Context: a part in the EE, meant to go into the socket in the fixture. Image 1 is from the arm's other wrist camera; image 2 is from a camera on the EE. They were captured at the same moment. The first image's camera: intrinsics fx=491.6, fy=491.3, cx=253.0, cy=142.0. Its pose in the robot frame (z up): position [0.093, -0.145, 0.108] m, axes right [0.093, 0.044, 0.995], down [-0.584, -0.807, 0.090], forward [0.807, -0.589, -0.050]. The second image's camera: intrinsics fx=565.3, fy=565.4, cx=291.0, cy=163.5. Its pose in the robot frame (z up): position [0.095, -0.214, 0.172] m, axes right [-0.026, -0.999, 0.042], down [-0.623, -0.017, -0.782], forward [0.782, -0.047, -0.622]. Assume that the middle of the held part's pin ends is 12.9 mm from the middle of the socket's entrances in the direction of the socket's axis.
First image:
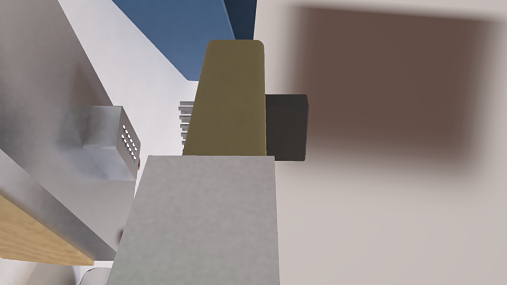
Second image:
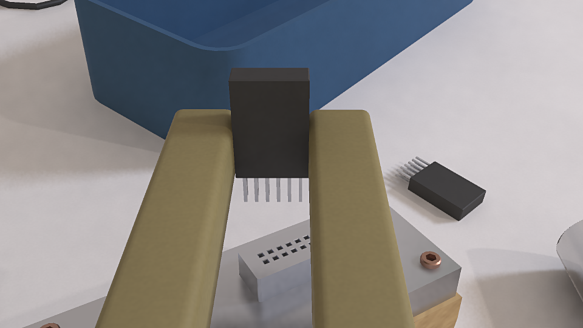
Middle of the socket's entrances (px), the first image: (129,145)
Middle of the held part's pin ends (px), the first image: (181,127)
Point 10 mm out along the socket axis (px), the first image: (169,145)
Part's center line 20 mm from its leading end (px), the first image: (260,128)
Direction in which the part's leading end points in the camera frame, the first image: [-1.00, -0.01, 0.01]
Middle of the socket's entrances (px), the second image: (286,249)
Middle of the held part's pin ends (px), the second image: (273,197)
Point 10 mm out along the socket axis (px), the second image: (286,216)
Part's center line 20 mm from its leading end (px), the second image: (271,123)
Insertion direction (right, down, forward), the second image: [0.01, 0.83, 0.56]
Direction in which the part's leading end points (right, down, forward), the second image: [0.01, 0.83, 0.56]
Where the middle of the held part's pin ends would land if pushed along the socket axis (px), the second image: (274,239)
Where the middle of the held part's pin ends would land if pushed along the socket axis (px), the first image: (130,127)
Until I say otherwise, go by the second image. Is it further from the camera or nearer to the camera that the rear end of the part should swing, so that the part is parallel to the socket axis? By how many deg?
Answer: 0 degrees
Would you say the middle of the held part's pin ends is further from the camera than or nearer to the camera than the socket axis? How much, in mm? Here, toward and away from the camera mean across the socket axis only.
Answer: Further, 3.7 mm
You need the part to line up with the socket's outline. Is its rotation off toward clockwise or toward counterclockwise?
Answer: It's off toward clockwise.
